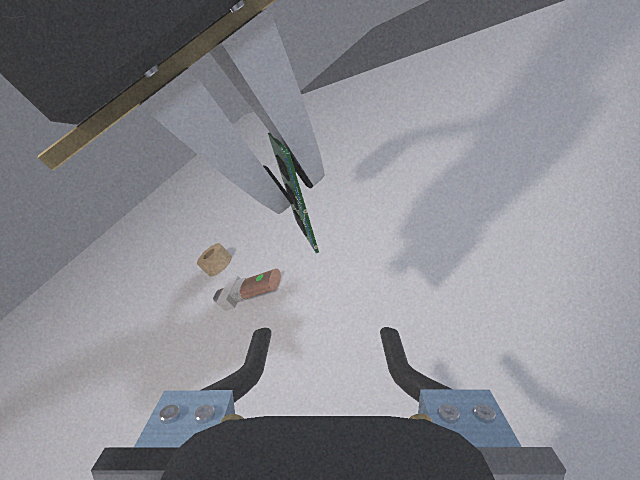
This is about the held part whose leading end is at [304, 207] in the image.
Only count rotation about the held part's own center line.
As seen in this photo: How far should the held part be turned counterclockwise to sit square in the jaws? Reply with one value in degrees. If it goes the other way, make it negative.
+18
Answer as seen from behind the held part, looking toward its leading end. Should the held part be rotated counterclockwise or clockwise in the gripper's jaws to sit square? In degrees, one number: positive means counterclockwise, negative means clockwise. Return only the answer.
-18
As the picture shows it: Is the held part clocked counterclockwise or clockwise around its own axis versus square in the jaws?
Clockwise
